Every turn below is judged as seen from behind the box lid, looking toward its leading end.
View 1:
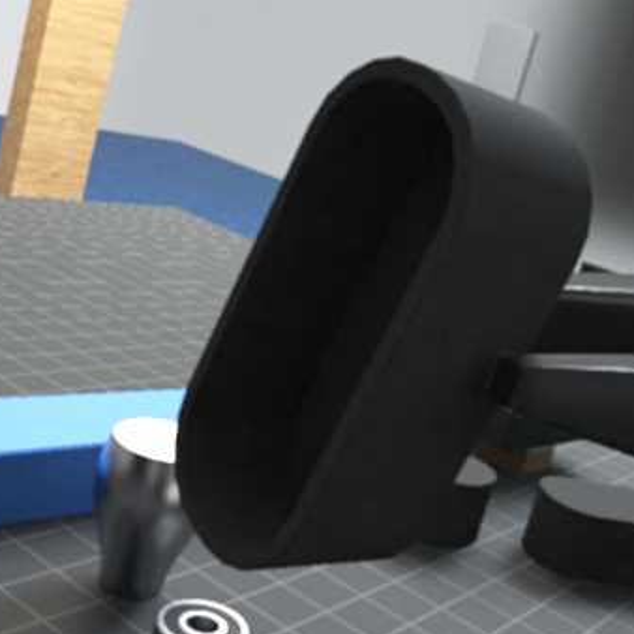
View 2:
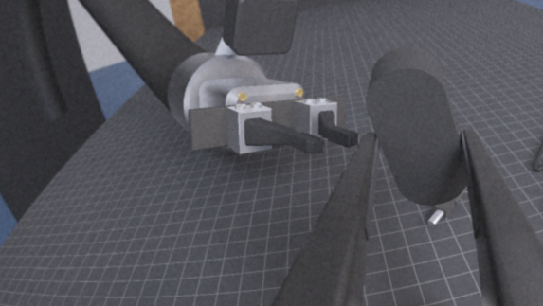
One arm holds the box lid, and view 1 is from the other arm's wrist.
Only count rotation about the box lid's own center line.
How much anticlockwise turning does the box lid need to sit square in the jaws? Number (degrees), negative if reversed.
-14
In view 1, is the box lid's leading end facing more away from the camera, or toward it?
toward
